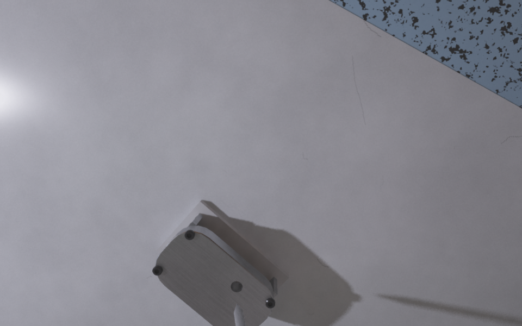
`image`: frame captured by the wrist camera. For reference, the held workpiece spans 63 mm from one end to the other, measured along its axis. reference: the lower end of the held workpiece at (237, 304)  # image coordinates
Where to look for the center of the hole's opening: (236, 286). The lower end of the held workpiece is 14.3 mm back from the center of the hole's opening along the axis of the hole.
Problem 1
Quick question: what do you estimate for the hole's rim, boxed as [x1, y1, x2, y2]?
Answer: [230, 281, 242, 292]

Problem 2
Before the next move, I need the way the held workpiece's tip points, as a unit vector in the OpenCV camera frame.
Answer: [-0.20, -0.02, 0.98]

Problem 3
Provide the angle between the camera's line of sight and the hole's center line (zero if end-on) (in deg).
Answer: 36°

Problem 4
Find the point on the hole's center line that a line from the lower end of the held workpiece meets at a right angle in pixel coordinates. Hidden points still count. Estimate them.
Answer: (232, 305)

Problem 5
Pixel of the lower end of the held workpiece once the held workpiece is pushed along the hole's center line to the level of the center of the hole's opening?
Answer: (241, 286)

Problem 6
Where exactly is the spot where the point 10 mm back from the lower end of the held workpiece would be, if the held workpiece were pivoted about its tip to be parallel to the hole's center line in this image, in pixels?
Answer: (233, 320)

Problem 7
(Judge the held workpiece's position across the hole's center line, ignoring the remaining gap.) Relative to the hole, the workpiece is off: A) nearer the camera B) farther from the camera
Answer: A

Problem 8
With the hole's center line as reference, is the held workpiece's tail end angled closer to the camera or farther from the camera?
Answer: Closer

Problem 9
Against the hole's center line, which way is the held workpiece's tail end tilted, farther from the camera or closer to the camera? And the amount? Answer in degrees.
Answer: Closer, 10°

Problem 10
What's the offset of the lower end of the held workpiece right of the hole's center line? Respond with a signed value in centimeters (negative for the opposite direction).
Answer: 0.2

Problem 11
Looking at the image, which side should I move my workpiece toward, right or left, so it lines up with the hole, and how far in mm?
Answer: Left, 2 mm

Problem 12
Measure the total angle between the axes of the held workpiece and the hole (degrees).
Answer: 16°
